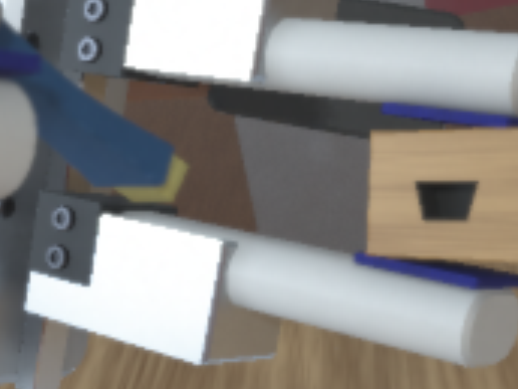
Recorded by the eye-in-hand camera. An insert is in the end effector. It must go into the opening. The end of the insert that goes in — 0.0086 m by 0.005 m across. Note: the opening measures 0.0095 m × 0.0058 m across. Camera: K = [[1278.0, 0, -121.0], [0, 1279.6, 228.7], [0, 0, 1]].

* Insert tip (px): (157, 184)
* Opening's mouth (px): (445, 201)
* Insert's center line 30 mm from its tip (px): (20, 84)
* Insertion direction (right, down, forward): [0.75, 0.02, 0.66]
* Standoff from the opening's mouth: 63.4 mm
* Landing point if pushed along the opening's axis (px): (390, 199)
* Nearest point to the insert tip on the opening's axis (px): (217, 185)
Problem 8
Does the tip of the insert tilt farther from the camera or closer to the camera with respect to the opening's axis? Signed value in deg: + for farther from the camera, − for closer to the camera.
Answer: 0
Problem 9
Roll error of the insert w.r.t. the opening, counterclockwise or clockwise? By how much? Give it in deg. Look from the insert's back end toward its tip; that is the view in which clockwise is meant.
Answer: Counterclockwise, 1 deg
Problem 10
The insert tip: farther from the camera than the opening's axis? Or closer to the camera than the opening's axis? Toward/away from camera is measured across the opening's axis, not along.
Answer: Farther
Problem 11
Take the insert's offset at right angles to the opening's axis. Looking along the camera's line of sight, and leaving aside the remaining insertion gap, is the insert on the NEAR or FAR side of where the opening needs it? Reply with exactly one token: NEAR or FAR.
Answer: FAR
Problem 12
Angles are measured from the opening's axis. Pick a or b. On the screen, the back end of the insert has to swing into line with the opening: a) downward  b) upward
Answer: a
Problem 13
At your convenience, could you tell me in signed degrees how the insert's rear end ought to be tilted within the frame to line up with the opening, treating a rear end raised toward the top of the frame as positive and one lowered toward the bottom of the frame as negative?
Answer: -21°
